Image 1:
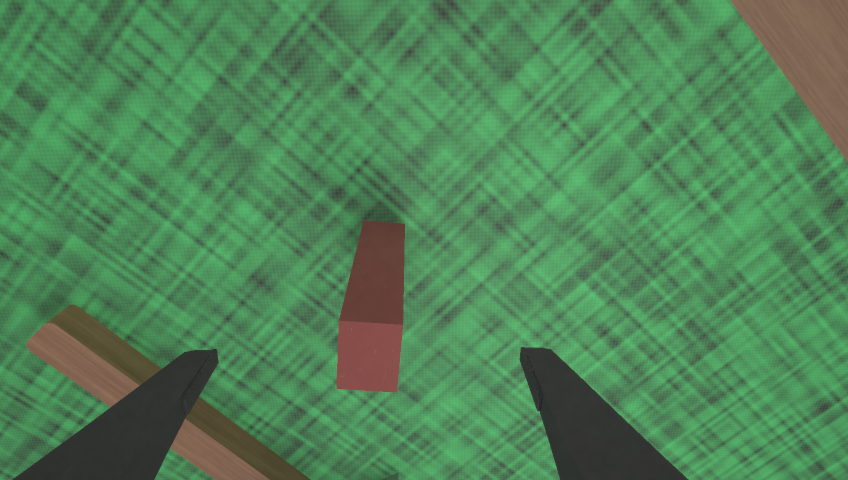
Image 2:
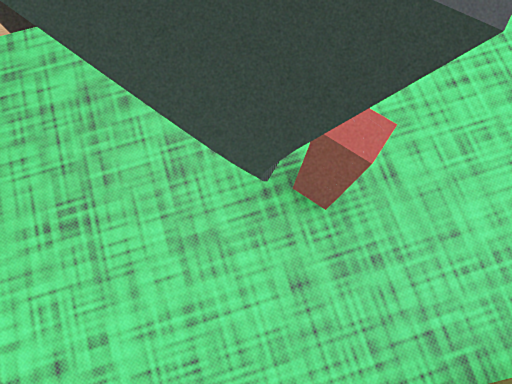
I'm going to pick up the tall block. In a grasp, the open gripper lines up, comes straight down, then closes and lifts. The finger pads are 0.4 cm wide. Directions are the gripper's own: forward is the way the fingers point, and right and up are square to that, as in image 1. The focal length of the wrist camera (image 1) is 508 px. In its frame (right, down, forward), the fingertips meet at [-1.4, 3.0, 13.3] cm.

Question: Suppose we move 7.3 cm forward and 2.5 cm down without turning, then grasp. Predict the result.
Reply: It's held firmly, and lifts cleanly.

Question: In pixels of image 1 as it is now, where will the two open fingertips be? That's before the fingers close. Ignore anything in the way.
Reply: [287, 304] and [478, 303]

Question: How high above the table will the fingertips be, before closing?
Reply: 4.6 cm

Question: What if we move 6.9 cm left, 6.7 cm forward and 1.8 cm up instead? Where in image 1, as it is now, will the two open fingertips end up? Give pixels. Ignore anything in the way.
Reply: [83, 209] and [301, 209]

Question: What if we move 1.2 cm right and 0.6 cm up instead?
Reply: [263, 334] and [568, 332]

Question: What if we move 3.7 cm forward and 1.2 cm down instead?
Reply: [261, 321] and [495, 320]
